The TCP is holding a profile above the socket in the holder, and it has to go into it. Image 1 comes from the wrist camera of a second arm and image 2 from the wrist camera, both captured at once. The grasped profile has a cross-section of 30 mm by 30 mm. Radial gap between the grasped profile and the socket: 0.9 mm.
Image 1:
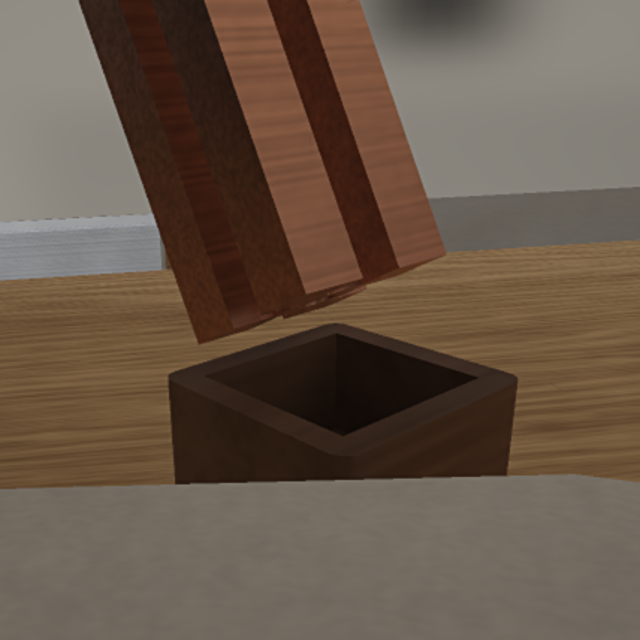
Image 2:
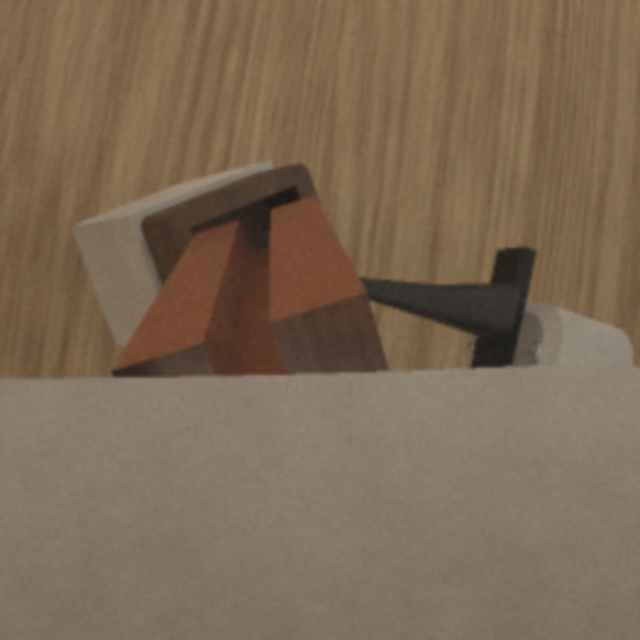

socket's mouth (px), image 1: (339, 376)
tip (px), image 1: (318, 301)
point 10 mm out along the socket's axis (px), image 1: (340, 318)
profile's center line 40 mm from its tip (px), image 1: (237, 66)
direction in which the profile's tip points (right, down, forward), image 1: [0.33, 0.94, 0.02]
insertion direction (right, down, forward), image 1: [0.03, 0.92, 0.40]
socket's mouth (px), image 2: (265, 263)
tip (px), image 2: (274, 273)
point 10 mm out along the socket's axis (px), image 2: (282, 263)
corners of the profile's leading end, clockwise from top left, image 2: (196, 233), (314, 195), (350, 312), (234, 348)
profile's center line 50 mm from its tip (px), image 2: (275, 327)
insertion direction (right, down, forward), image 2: [-0.46, -0.04, 0.89]
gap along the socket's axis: 1.2 cm
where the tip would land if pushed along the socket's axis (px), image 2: (252, 272)
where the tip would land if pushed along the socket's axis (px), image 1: (318, 371)
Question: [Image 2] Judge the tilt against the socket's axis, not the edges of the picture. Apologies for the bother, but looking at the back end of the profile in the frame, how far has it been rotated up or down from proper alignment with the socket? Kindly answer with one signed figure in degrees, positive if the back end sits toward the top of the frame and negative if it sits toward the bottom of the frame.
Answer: -11°
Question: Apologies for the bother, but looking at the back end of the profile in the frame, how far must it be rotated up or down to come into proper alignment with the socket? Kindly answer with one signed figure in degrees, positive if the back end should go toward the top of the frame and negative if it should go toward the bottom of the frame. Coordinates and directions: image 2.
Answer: +11°
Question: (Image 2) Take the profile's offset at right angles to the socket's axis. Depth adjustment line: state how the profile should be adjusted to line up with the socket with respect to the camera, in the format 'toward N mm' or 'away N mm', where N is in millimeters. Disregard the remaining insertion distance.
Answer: away 3 mm
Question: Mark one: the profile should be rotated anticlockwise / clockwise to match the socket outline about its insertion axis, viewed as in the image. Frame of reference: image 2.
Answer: anticlockwise
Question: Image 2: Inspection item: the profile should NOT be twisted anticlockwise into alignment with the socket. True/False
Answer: False
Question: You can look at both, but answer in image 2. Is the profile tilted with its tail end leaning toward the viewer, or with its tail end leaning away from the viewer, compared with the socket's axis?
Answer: toward
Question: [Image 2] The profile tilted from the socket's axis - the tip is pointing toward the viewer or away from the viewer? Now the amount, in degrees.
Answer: away, 26°
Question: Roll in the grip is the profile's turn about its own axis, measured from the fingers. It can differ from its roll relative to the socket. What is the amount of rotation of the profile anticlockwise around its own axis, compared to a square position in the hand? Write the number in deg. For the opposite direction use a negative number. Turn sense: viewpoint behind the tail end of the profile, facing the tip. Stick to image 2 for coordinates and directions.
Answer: 16
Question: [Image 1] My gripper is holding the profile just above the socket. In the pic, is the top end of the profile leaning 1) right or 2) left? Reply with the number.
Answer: 2
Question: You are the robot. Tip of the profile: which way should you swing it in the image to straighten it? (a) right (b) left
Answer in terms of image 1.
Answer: b
